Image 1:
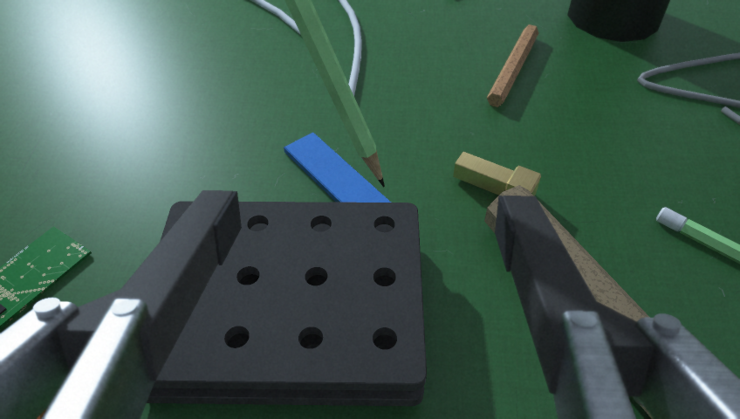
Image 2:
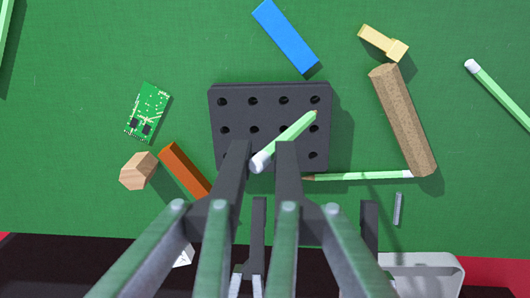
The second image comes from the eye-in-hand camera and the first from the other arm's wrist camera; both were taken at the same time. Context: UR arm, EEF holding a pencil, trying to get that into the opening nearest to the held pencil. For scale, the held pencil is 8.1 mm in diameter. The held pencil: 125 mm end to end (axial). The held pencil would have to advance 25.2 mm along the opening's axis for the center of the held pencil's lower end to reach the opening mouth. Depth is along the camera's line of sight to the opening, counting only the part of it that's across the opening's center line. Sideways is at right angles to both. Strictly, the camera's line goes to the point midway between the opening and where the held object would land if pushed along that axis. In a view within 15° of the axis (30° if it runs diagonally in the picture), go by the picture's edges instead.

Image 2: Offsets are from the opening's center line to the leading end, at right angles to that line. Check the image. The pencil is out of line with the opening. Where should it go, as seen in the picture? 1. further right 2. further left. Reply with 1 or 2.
1
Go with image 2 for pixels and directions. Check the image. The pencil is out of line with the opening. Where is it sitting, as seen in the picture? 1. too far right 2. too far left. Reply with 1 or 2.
2
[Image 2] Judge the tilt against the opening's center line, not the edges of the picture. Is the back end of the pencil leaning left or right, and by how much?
Left, 17°
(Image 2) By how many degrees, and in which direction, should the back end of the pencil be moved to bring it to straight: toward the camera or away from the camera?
13°, away from the camera
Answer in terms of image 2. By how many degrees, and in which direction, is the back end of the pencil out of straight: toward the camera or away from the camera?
13°, toward the camera
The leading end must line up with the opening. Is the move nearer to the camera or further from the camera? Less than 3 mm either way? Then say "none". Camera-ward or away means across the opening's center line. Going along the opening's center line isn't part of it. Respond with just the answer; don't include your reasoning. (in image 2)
none
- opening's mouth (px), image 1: (384, 224)
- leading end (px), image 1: (383, 186)
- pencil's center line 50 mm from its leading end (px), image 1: (337, 86)
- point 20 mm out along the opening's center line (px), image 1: (385, 193)
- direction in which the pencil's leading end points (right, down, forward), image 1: [0.35, 0.69, 0.63]
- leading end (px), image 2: (317, 110)
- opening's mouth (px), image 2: (315, 100)
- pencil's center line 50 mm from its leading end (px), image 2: (299, 126)
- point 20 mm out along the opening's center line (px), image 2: (317, 107)
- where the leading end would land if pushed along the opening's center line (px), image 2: (314, 101)
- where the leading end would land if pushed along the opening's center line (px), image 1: (383, 225)
